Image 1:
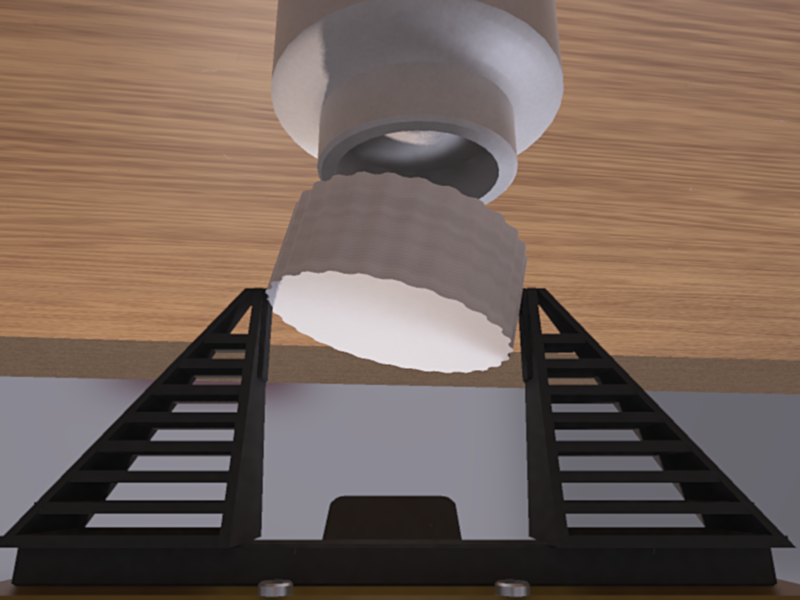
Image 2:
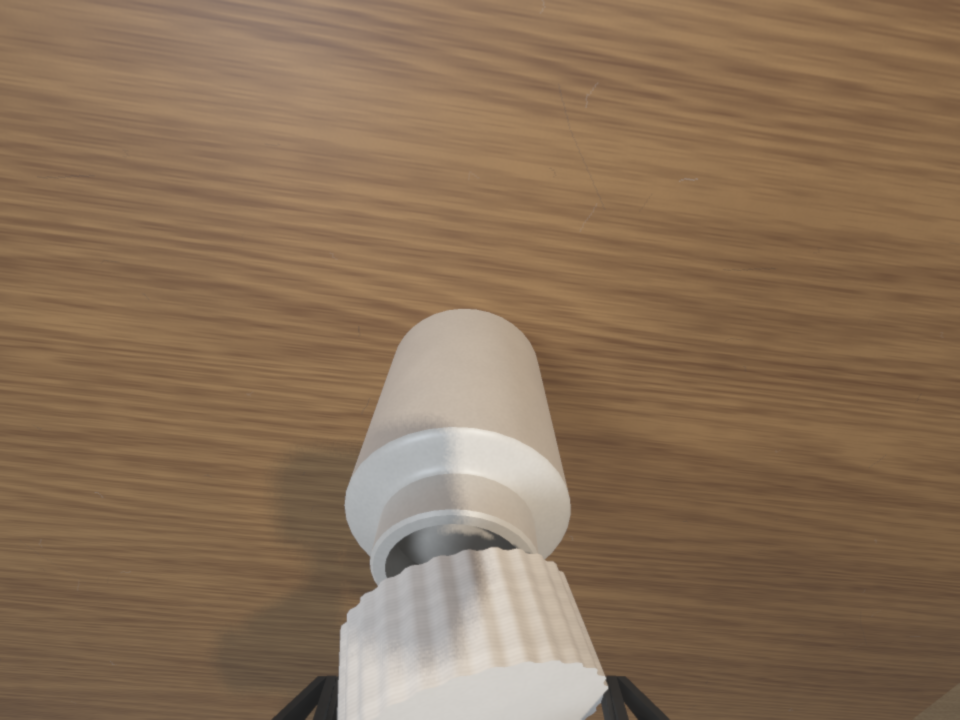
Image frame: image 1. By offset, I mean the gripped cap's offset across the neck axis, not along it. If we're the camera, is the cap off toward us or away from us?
away from us
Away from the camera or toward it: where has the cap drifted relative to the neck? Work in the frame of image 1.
Away from it
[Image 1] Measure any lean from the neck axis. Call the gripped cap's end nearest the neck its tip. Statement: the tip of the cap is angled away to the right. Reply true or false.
true
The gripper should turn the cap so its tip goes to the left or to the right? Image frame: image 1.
So the tip goes to the left.
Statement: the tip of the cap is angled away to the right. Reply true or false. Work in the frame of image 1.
true
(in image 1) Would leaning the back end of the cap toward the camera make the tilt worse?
Yes
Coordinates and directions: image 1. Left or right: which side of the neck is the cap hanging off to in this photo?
left
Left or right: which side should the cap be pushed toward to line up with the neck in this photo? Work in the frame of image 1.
right
